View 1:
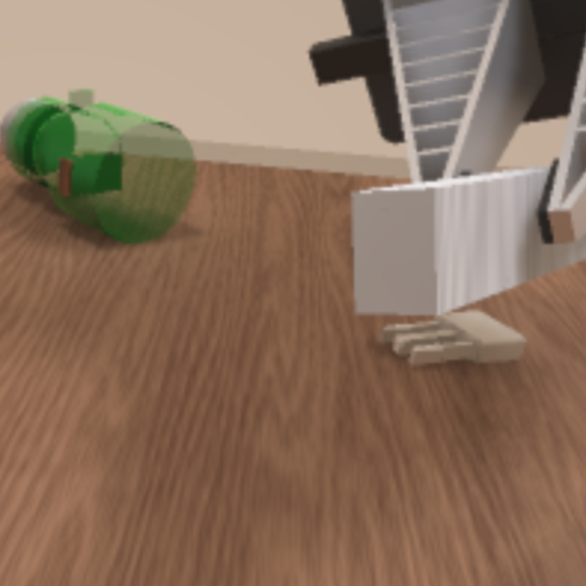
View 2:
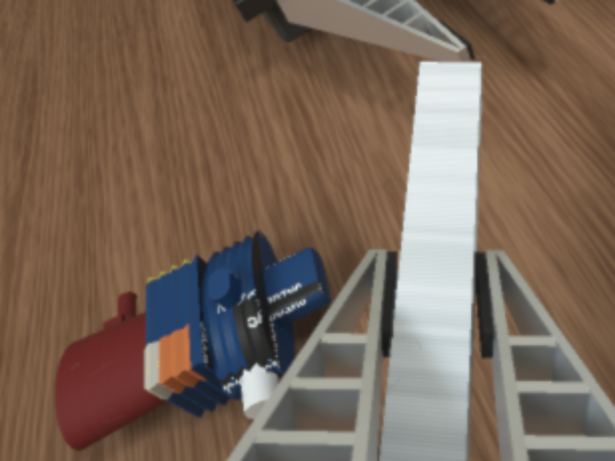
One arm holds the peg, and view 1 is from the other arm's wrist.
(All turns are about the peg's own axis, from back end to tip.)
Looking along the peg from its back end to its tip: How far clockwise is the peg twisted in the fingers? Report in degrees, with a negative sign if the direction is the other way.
-4.1

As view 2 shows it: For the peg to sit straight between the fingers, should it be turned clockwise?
Yes

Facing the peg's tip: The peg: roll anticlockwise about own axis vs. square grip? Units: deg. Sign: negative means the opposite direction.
-4.1

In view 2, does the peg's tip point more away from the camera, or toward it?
Away
